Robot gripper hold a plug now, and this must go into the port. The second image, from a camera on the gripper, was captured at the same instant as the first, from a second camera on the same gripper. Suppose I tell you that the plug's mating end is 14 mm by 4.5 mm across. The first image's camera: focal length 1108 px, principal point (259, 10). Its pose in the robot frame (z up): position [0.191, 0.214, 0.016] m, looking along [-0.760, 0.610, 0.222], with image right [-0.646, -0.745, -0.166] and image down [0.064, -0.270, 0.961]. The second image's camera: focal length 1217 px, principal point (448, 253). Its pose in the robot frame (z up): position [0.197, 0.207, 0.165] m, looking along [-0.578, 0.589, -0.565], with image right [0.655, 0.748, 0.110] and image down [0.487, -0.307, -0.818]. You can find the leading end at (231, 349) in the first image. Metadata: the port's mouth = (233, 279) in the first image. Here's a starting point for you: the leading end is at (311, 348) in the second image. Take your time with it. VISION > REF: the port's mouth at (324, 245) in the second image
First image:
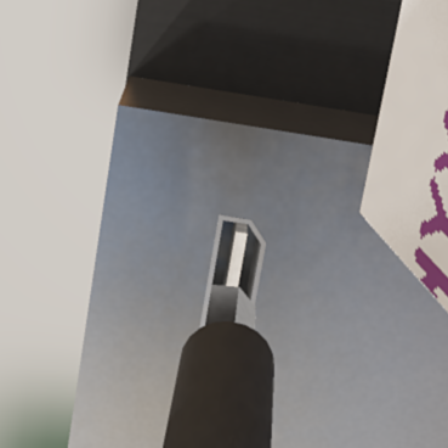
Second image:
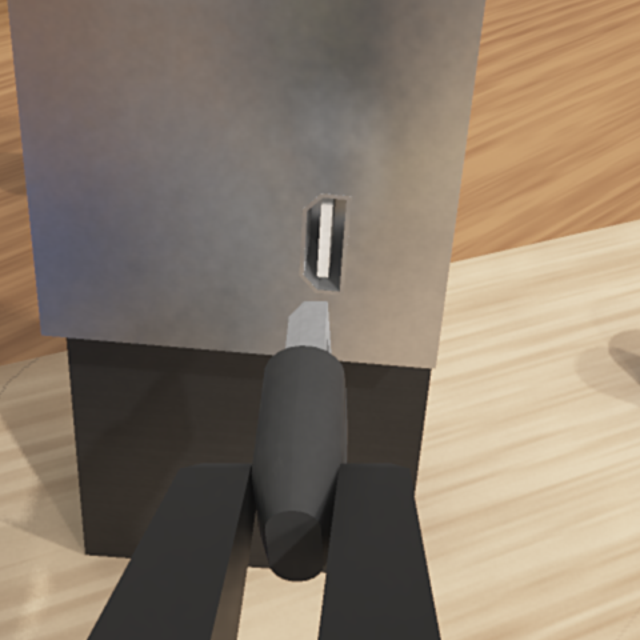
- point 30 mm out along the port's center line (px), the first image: (227, 431)
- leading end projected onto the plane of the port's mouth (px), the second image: (325, 256)
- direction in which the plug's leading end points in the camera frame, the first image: [0.03, -0.22, 0.98]
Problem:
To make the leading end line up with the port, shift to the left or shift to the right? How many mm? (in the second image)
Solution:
left, 0.3 mm
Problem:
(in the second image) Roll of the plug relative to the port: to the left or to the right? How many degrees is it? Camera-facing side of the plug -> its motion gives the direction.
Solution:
left, 6 degrees
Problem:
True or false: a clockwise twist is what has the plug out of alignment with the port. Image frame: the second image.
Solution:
False
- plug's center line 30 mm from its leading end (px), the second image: (294, 546)
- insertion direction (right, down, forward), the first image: [0.00, -0.23, 0.97]
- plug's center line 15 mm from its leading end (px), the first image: (220, 438)
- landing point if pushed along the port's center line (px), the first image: (234, 265)
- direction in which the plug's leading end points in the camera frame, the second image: [-0.04, -0.57, 0.82]
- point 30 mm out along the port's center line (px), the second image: (300, 401)
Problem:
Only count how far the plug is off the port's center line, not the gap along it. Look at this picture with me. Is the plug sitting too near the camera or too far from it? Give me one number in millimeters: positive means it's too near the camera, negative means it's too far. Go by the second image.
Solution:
-1.8 mm
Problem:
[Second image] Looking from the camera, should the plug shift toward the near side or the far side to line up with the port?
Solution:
Near side
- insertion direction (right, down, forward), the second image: [0.00, -0.57, 0.82]
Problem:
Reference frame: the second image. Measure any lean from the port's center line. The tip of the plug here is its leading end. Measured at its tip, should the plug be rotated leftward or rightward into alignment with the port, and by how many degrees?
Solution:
Rightward, 2°
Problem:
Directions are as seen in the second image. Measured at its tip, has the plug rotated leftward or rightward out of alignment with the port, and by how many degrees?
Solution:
Leftward, 2°
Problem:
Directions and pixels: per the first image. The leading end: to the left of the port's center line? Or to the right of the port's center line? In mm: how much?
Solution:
0.0 mm
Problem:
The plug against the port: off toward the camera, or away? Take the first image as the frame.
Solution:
toward the camera
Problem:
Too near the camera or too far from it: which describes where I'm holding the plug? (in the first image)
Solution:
Too near the camera.
